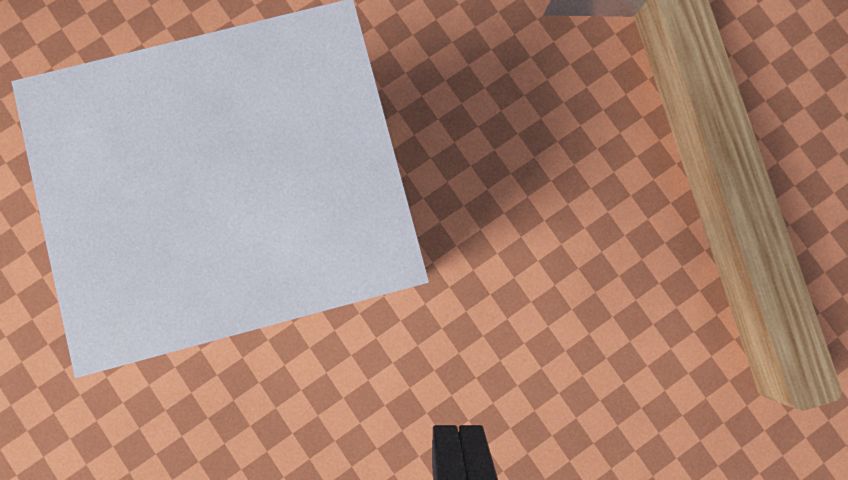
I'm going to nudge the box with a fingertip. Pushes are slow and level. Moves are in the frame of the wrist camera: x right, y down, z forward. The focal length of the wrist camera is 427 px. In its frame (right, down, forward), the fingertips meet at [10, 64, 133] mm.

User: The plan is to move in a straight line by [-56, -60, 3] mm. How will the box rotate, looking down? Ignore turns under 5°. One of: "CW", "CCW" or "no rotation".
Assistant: no rotation
